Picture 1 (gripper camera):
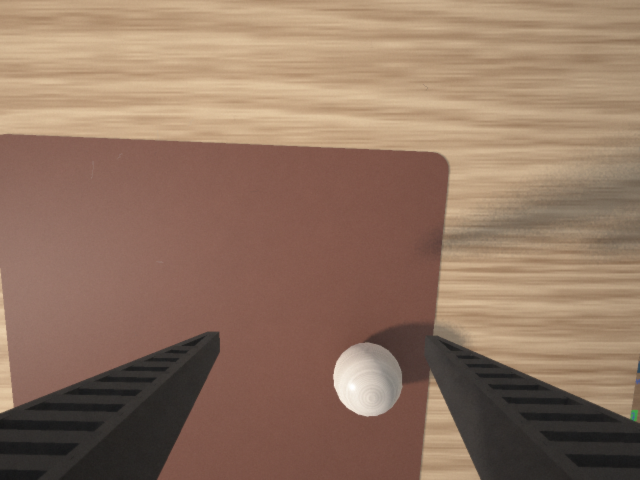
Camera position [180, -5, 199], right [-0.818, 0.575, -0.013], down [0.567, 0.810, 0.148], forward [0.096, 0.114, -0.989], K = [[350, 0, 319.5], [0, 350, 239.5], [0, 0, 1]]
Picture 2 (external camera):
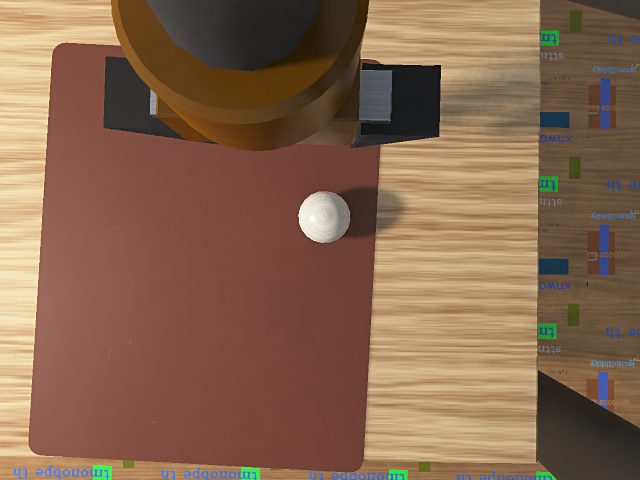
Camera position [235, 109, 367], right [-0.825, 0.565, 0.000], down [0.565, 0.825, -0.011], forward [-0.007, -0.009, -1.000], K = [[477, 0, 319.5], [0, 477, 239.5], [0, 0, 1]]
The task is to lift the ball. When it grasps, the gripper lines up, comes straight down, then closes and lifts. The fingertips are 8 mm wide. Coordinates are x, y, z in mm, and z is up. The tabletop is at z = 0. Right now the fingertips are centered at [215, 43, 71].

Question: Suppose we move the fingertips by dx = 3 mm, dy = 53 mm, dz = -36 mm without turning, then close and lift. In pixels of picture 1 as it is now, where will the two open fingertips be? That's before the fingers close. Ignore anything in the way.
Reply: [299, 395] and [455, 398]

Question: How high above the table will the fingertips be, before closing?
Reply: 35 mm

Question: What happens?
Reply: It slips out of the fingers as they lift.

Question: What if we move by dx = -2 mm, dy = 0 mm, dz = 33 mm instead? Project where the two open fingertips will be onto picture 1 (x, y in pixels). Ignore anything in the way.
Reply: [190, 387] and [461, 392]

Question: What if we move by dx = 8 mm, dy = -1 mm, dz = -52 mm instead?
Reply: [235, 306] and [382, 308]

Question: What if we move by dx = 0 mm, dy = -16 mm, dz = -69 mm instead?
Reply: [238, 268] and [375, 270]

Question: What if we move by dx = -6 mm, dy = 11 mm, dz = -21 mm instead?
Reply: [258, 332] and [434, 335]

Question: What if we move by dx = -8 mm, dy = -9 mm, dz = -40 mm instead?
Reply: [245, 283] and [405, 286]

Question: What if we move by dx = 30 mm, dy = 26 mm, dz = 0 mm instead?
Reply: [199, 431] and [395, 436]

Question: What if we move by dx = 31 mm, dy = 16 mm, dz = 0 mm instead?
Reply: [183, 413] and [380, 418]
